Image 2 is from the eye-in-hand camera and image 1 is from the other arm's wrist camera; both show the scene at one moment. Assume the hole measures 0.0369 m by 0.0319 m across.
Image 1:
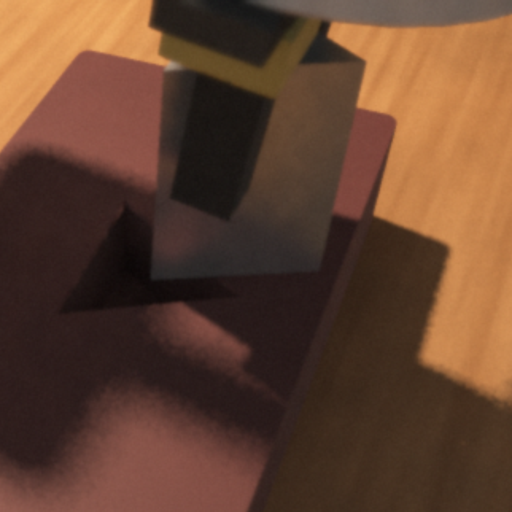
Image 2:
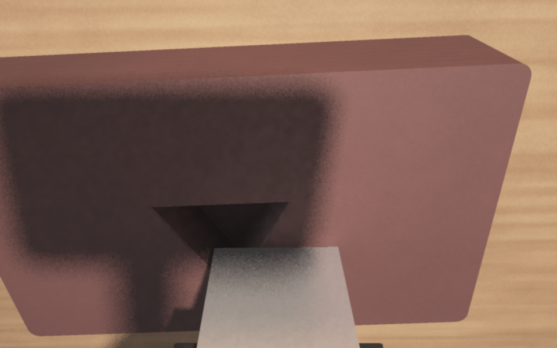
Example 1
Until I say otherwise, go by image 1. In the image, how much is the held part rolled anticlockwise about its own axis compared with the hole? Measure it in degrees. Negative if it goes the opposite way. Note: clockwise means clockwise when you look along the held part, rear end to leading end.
-3
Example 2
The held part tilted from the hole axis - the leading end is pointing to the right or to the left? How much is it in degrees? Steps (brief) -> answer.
Leading end at (227, 243)
10 mm back along its center line: (232, 205)
If it were straight, that would be at (231, 206)
The difference has a component of 0.5 px to the right
At about 4.91 px/mm, that's 0.5 / 4.91 = 0.1 mm
Its rear end leans asin(0.1 / 10) = 1° that way, so its leading end points to the left
So: left, 1°
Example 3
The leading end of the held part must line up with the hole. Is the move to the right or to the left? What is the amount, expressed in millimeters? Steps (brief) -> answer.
Leading end at (227, 243), hole at (140, 268)
Gap along the axis ≈ 0.3 mm
Pushed straight in, it lands at (227, 244)
Its miss has a component of 84.2 px to the right
Scale that way ≈ 4.76 px/mm
Offset = 84.2 / 4.76 = 17.7 mm
So: left, 17.7 mm
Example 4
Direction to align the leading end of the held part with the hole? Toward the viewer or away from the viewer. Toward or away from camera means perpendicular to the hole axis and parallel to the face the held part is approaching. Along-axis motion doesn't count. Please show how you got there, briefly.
Image 1: leading end at (227, 243), hole at (140, 268)
Image 2: leading end at (276, 273), hole at (224, 236)
Let g be the gap along the axis, d the offset away from image 1's camera, and s the offset to the right in image 1
s ≈ 17.7 mm
In image 1 it looks 5.8 mm out along the axis: 0.74 g + 0.67 d - 0.04 s = 5.8
In image 2 it looks 8.3 mm out along the axis: 0.63 g - 0.39 d + 0.67 s = 8.3
Solving: g = 0.2 mm, d = 9.5 mm
So: toward
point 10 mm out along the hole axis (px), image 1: (142, 231)
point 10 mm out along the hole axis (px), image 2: (220, 261)
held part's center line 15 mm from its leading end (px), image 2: (277, 314)
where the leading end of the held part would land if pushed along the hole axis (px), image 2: (276, 273)
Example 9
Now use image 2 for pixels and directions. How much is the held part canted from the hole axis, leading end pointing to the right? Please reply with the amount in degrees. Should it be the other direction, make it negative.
-1
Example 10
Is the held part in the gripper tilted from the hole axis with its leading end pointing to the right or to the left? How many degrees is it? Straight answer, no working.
left, 1°
